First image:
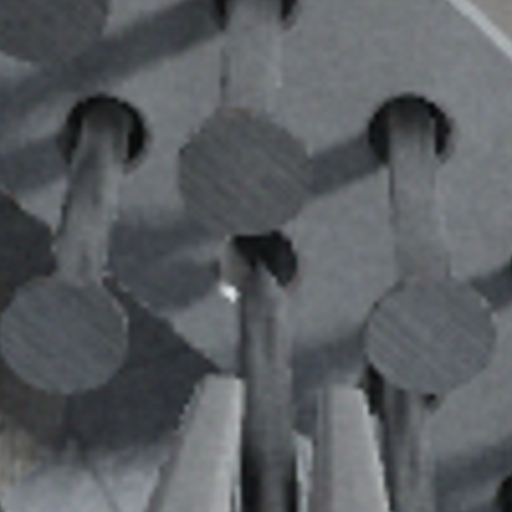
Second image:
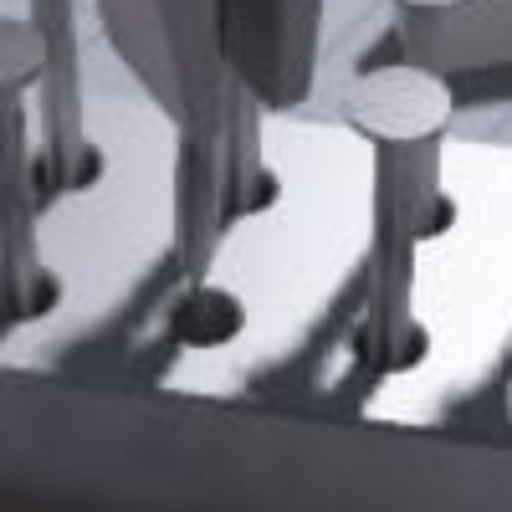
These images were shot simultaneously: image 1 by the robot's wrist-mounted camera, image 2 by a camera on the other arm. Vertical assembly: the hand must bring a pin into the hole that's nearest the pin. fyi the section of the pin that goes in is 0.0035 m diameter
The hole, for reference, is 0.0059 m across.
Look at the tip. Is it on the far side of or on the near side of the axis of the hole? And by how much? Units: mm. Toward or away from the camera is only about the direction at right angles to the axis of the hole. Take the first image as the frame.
Near side, 1 mm
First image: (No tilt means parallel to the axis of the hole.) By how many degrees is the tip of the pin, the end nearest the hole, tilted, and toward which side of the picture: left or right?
2.6° to the left
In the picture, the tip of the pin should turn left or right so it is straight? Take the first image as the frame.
right
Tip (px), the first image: x=258, y=261
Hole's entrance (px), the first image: x=257, y=266
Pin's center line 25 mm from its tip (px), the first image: x=268, y=472
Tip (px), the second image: x=194, y=293
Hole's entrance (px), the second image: x=203, y=317
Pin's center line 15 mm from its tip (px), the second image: x=198, y=158
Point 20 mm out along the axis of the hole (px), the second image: x=197, y=138
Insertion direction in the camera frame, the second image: [-0.02, 0.67, 0.74]
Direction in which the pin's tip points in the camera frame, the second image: [-0.06, 0.69, 0.72]
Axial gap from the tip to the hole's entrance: 2 mm
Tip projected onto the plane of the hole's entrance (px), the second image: x=195, y=306
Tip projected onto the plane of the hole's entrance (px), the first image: x=259, y=250
